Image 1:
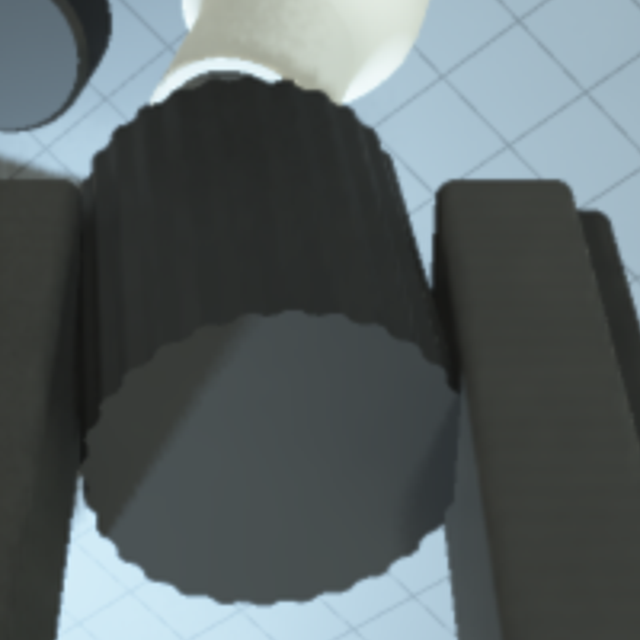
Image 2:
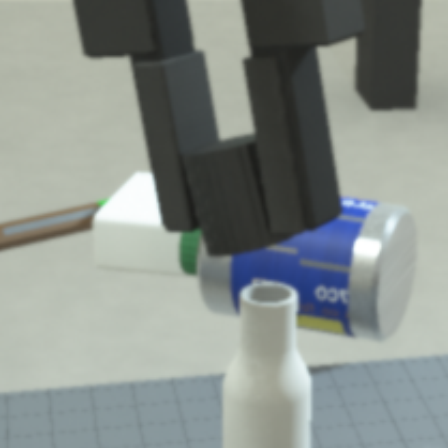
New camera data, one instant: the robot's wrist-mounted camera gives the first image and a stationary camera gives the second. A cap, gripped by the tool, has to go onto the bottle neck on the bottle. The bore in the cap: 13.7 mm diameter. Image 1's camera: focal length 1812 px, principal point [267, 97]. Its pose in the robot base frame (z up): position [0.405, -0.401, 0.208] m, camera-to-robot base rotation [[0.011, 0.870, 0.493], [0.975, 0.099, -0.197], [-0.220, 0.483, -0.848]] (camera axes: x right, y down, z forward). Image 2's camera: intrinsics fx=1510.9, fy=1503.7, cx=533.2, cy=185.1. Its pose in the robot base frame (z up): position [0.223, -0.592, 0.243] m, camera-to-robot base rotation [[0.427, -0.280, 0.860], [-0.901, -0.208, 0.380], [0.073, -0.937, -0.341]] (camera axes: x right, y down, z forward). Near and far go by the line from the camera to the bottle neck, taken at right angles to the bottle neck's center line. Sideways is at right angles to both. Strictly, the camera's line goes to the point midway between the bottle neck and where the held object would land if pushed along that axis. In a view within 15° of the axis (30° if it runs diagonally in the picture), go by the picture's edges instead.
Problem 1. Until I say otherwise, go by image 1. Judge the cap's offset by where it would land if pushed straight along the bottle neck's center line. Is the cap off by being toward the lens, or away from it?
Toward the lens, 2.4 mm.

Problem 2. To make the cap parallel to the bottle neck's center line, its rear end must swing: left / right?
left

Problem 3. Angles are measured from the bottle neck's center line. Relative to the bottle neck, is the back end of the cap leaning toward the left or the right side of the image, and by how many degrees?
Toward the right side, 17.8 degrees

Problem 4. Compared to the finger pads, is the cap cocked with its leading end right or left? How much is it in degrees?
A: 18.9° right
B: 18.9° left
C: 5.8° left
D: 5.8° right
C

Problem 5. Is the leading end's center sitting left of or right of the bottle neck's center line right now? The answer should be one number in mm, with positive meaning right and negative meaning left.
+2.4

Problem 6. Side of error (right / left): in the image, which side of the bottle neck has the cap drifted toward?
Right
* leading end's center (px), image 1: [239, 216]
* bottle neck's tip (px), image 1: [234, 134]
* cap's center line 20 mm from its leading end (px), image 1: [274, 445]
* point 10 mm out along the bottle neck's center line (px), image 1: [195, 217]
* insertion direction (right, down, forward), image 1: [0.22, -0.48, 0.85]
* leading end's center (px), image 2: [253, 243]
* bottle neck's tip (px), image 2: [268, 293]
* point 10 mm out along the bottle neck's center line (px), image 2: [269, 250]
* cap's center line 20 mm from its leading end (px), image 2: [229, 150]
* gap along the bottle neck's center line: 11.3 mm
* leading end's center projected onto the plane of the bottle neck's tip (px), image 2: [252, 292]
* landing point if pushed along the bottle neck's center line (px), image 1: [280, 122]
